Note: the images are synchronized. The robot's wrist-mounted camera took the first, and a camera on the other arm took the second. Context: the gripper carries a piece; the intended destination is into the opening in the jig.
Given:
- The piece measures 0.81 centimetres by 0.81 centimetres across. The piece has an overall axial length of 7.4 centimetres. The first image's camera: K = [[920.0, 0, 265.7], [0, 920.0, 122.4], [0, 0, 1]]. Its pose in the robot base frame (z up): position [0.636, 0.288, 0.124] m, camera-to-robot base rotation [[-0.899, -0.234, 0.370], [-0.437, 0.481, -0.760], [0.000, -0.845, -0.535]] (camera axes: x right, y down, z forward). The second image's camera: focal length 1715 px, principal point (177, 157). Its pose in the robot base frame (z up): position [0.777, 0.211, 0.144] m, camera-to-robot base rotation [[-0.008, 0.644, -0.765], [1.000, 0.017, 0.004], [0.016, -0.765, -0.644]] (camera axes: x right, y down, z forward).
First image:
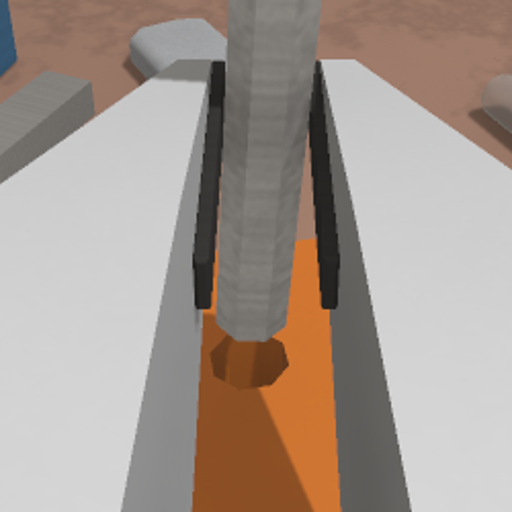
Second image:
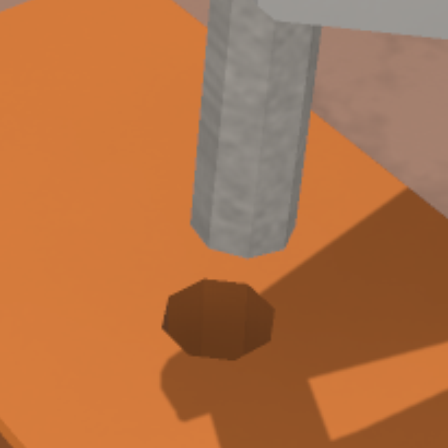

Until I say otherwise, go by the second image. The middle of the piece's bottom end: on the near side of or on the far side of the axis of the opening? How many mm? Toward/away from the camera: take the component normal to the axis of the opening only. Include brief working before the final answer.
The second image: tip at (242, 225), opening at (218, 318)
The first image: tip at (251, 313), opening at (249, 358)
Let g be the gap along the axis, d the offset away from the second image's camera, and s the offset to the right in the second image
s ≈ 1.7 mm
In the second image it looks 7.8 mm out along the axis: 0.7 g + 0.71 d - 0.01 s = 7.8
In the first image it looks 5.1 mm out along the axis: 0.69 g - 0.37 d - 0.63 s = 5.1
Solving: g = 9.7 mm, d = 1.4 mm
Final answer: Far side, 1.4 mm
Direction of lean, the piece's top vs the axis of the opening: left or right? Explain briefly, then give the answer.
Tip at (242, 225)
10 mm back along its center line: (254, 126)
If it were straight, that would be at (248, 132)
The difference has a component of 5.6 px right
At about 12.58 px/mm, that's 5.6 / 12.58 = 0.4 mm
Its top leans asin(0.4 / 10) = 2° that way, so its tip points left
Final answer: Right
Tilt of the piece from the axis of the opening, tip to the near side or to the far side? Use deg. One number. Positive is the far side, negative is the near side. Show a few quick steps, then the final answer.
If it were straight, the piece would be seen about 48° from end-on
It's seen about 53° from end-on
Its top leans 53 - 48 = 5° to the far side, so its tip points to the near side
Final answer: -5
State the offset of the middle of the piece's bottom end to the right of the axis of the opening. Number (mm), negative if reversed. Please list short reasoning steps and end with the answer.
Tip at (242, 225), opening at (218, 318)
Gap along the axis ≈ 9.7 mm
Pushed straight in, it lands at (238, 308)
Its miss has a component of 19.2 px right
Scale that way ≈ 11.57 px/mm
Offset = 19.2 / 11.57 = 1.7 mm
Final answer: 1.7
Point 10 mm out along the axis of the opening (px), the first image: (248, 299)
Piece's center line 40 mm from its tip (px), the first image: (273, 17)
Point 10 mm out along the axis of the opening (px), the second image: (222, 233)
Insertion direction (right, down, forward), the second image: [-0.02, 0.76, 0.64]
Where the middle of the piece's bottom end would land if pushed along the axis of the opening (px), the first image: (251, 371)
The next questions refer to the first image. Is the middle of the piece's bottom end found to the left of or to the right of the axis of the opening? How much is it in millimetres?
Right, 0.3 mm
